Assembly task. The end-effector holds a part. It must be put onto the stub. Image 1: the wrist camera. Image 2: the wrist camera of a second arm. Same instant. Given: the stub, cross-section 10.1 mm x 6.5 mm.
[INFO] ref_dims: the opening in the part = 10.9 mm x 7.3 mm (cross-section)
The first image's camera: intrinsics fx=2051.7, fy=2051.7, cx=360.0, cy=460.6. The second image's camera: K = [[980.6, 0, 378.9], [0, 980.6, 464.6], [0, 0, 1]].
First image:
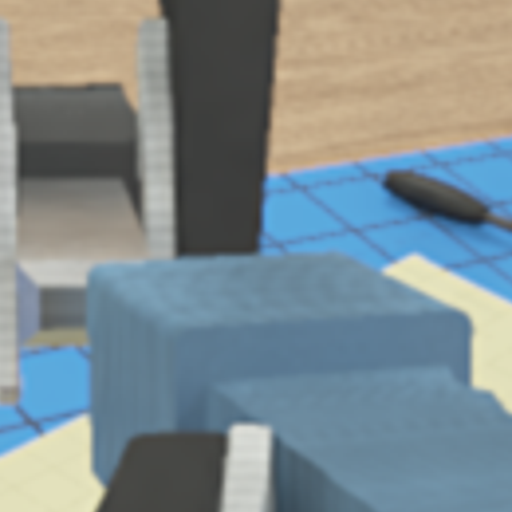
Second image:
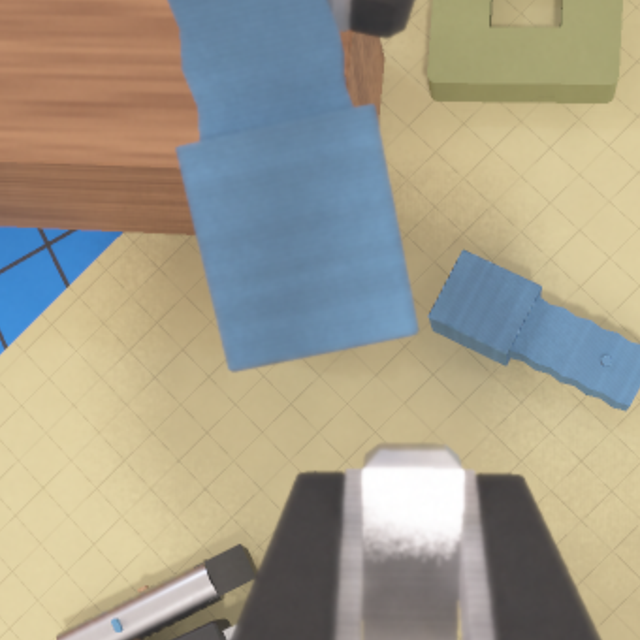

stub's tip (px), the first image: (86, 307)
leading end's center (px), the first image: (220, 365)
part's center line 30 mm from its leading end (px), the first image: (379, 481)
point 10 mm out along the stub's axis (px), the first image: (90, 332)
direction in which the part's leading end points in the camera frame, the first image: [-0.36, -0.26, 0.89]
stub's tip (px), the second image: (412, 446)
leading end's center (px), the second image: (327, 346)
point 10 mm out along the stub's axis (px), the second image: (414, 351)
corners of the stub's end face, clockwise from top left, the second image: (379, 443), (444, 443), (446, 451), (379, 450)
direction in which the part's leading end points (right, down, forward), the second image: [0.20, 0.96, 0.21]
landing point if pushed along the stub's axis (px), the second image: (328, 440)
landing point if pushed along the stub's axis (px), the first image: (208, 337)
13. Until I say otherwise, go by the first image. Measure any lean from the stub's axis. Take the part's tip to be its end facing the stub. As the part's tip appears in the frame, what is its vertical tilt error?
Tip tilted up
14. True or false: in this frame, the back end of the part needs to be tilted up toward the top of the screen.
True
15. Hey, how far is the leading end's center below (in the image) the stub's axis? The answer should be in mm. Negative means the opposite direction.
2.5
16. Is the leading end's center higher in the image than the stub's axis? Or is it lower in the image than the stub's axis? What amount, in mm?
lower, 2.5 mm
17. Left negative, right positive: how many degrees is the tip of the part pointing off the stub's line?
-12°
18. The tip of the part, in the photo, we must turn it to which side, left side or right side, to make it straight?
right
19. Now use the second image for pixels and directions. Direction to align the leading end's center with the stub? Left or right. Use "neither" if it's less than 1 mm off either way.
right
